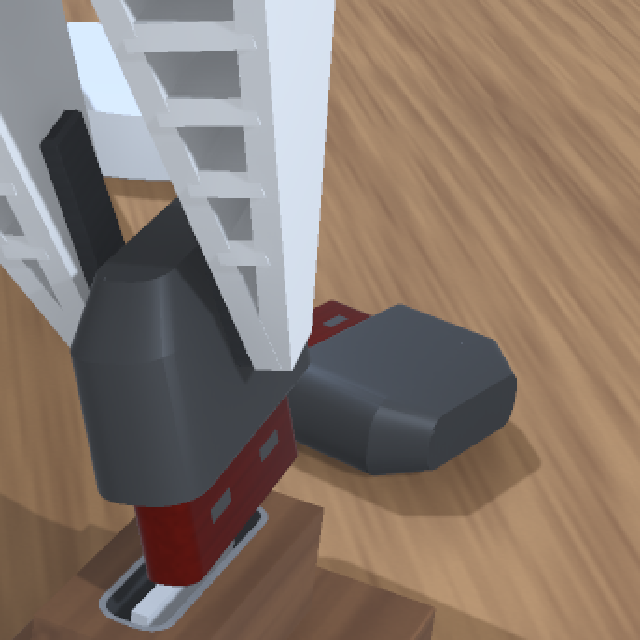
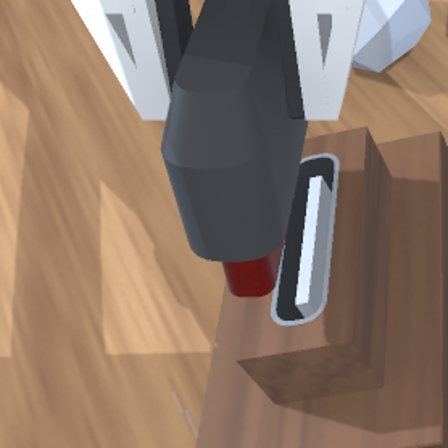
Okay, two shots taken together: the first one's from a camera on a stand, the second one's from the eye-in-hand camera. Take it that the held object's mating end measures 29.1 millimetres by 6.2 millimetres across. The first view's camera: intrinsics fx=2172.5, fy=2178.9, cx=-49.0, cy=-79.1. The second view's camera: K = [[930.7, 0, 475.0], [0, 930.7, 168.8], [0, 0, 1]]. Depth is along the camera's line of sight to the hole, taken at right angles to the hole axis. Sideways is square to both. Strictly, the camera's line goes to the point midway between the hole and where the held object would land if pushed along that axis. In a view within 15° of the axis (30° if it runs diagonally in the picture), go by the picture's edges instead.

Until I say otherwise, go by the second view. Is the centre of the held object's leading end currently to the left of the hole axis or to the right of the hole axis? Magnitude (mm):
3.4 mm left
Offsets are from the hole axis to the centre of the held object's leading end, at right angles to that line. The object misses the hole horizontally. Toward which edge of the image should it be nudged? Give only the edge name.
right
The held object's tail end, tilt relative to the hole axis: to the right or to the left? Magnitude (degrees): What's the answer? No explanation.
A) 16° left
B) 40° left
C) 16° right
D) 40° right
C
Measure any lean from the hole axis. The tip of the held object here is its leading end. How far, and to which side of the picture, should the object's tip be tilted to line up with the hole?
16° to the right
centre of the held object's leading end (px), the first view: [226, 514]
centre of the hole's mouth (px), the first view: [186, 558]
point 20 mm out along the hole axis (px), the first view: [207, 386]
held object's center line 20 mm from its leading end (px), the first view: [193, 338]
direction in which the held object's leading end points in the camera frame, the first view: [0.20, 0.96, 0.20]
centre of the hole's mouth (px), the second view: [307, 233]
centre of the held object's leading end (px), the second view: [267, 218]
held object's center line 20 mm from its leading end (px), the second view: [244, 107]
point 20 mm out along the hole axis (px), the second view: [248, 142]
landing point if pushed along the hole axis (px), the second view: [284, 242]
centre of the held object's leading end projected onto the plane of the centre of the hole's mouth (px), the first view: [219, 564]
